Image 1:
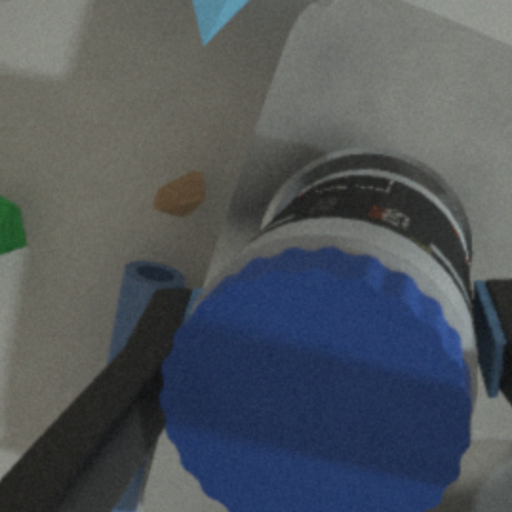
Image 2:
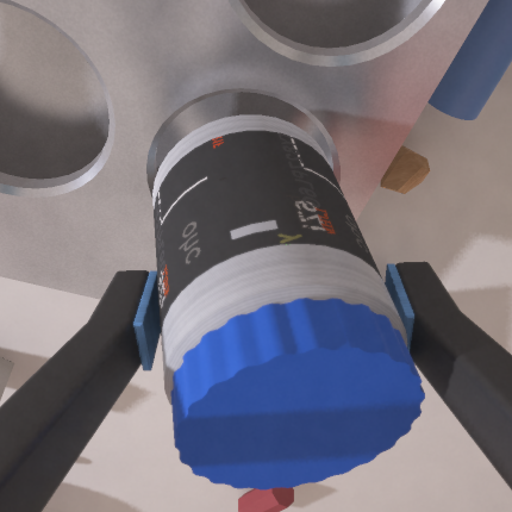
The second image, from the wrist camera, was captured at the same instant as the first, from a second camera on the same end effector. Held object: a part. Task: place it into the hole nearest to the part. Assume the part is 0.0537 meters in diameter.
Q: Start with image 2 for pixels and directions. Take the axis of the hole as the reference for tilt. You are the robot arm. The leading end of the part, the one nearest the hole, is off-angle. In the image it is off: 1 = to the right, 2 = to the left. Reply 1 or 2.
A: 2
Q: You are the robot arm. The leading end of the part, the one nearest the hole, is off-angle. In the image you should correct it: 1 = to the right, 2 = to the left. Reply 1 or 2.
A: 1
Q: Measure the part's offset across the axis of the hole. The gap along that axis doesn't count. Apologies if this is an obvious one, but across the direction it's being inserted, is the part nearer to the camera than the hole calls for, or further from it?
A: nearer
